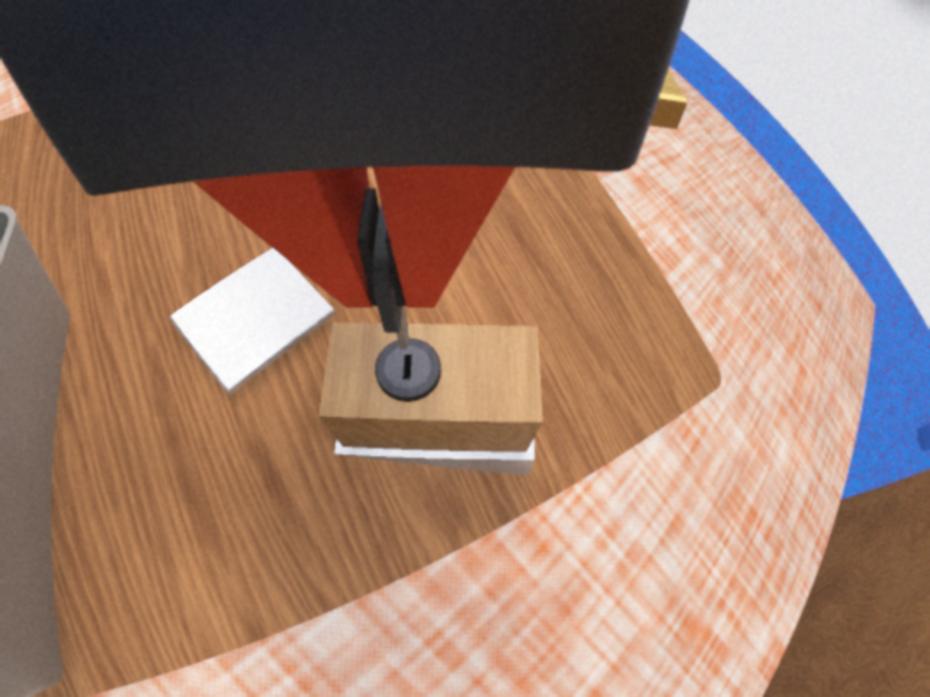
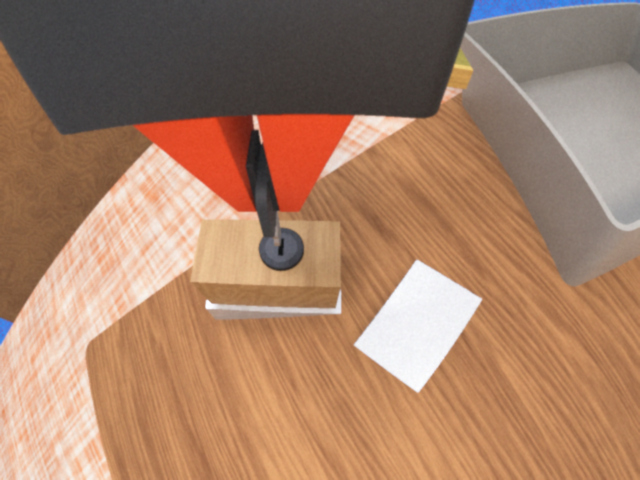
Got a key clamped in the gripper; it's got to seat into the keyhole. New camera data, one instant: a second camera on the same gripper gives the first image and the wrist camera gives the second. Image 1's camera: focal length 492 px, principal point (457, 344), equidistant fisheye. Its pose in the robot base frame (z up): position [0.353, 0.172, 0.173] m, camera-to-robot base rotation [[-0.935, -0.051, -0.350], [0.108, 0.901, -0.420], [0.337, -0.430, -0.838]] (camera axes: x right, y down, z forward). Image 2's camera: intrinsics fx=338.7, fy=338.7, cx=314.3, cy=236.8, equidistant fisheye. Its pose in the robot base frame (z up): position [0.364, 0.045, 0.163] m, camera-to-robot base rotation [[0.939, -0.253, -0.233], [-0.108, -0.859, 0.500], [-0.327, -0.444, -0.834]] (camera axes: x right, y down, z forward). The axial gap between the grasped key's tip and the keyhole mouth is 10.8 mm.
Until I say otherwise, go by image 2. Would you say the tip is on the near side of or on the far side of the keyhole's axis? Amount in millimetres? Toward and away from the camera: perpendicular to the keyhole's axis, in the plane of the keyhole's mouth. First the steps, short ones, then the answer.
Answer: Image 2: tip at (278, 241), keyhole at (281, 247)
Image 1: tip at (404, 341), keyhole at (407, 366)
Let g be the gap along the axis, d the offset away from image 2's camera, and s the offset to the right in image 2
s ≈ -0.7 mm
In image 2 it looks 2.4 mm out along the axis: 0.45 g + 0.9 d = 2.4
In image 1 it looks 7.1 mm out along the axis: 0.43 g - 0.9 d + 0.01 s = 7.1
Solving: g = 10.8 mm, d = -2.7 mm
=> Near side, 2.7 mm
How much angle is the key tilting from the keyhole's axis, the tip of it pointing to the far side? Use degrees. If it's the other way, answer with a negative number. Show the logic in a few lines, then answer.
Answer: If it were straight, the key would be seen about 27° from end-on
It's seen about 27° from end-on
Its back end leans 27 - 27 = 0°
=> 0
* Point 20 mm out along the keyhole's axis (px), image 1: (401, 334)
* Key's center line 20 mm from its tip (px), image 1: (397, 302)
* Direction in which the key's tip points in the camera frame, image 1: [-0.01, 0.46, 0.89]
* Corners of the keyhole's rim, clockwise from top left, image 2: (279, 238), (284, 238), (283, 255), (277, 255)
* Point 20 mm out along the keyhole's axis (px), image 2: (276, 224)
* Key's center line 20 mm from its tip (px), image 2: (273, 215)
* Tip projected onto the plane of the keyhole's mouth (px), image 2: (280, 252)
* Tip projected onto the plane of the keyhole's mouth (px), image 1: (408, 358)
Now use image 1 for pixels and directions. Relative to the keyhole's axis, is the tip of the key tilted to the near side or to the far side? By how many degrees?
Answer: 0°
